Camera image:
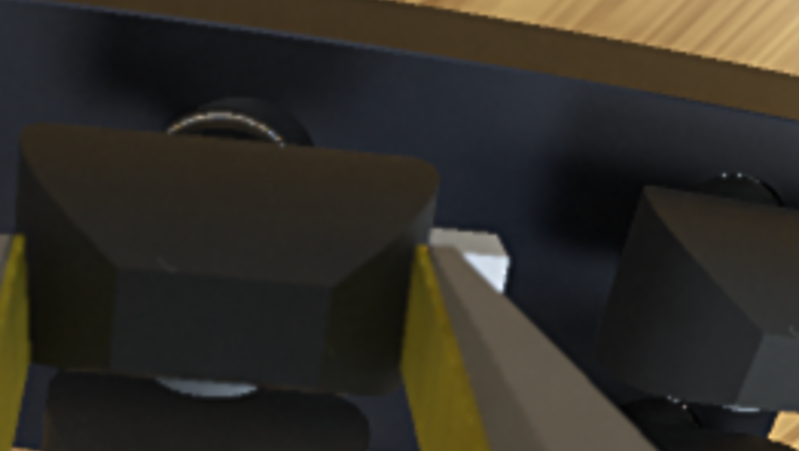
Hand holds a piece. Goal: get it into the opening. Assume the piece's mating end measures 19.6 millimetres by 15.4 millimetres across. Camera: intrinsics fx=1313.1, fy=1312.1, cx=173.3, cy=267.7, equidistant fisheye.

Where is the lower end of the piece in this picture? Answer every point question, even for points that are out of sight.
(219, 178)
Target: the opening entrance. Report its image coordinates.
(240, 168)
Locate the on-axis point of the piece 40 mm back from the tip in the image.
(219, 313)
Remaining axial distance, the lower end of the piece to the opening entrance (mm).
13 mm
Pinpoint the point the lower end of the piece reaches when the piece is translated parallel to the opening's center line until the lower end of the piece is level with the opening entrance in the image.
(218, 135)
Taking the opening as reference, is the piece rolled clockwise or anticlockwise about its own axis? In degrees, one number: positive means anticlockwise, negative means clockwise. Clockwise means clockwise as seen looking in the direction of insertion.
3
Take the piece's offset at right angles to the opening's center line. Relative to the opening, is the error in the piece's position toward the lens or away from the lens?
Toward the lens
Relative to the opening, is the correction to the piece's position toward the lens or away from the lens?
Away from the lens
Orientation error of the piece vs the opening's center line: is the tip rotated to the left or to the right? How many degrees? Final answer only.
0 degrees
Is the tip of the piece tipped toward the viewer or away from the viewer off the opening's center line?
Away
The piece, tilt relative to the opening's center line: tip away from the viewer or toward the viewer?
Away
